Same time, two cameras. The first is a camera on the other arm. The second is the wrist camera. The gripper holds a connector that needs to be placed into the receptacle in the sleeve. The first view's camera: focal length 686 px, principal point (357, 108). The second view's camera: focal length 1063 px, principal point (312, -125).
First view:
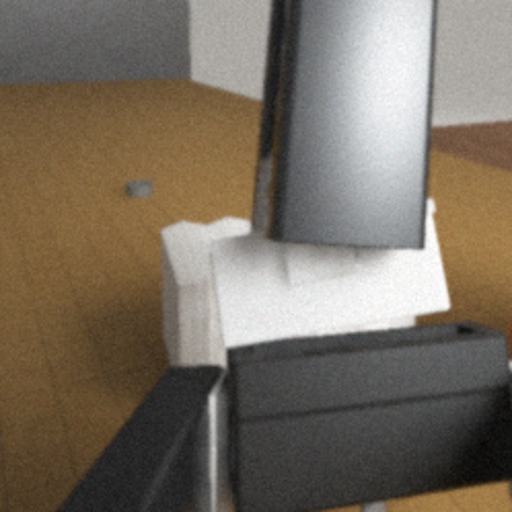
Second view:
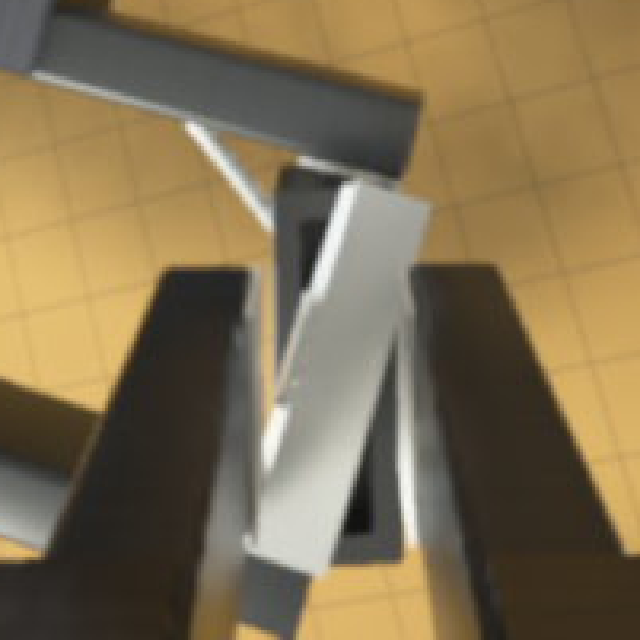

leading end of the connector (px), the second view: (330, 340)

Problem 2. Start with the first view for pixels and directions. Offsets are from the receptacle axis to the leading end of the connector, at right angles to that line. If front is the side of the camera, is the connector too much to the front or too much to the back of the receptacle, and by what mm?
Too much to the front, 2 mm.

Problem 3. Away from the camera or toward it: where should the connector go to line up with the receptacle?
Away from it
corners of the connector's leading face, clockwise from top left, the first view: (221, 349), (235, 340), (448, 303), (449, 309)
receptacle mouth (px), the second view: (336, 374)

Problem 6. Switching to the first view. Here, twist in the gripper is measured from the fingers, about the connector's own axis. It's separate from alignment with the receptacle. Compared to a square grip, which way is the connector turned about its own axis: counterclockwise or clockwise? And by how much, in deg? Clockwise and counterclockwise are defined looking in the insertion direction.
19° clockwise
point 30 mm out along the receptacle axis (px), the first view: (356, 168)
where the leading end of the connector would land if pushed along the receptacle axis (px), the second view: (330, 334)

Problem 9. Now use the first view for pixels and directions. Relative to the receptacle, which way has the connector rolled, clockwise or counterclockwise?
clockwise

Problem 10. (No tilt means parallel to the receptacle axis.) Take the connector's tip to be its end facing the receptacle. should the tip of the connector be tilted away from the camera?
yes

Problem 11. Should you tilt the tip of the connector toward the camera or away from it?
away
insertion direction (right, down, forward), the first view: [0.05, 0.99, -0.14]
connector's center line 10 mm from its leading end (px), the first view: (327, 267)
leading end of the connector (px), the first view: (337, 325)
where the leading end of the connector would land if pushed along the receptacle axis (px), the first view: (338, 342)
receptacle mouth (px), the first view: (365, 338)

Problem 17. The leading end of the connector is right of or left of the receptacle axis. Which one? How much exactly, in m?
0.005 m left

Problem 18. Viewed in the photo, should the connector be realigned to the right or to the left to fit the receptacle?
Right
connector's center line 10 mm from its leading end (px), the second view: (336, 356)
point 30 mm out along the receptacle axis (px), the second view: (339, 472)

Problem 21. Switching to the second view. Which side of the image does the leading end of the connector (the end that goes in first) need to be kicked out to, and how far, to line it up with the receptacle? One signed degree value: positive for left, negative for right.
-4°

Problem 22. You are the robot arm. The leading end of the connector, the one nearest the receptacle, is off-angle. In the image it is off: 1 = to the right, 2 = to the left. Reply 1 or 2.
2
